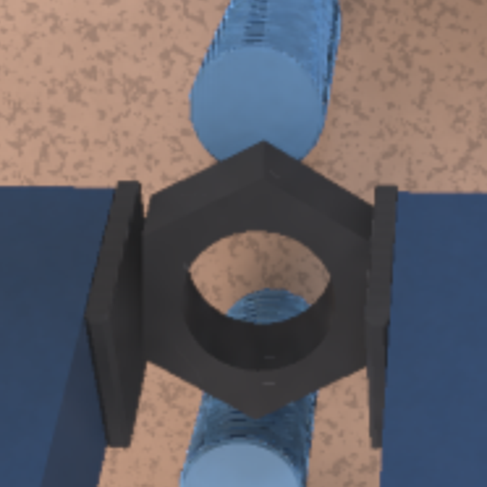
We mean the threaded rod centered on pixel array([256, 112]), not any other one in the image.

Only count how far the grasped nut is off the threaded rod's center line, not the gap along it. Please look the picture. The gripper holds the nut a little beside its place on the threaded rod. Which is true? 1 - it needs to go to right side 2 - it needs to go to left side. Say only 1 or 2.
2

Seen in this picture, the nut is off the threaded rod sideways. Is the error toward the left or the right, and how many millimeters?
Toward the right, 3.6 mm

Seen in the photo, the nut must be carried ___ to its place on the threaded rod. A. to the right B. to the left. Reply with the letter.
B

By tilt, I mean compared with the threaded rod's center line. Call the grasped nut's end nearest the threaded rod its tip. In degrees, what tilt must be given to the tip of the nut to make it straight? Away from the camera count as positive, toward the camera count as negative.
+2°

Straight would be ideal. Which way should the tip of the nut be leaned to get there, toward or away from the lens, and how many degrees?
Away from the lens, 2°

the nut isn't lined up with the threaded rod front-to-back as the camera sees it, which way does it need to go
forward, toward the camera

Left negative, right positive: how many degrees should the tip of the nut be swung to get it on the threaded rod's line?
4°

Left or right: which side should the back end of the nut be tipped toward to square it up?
Left
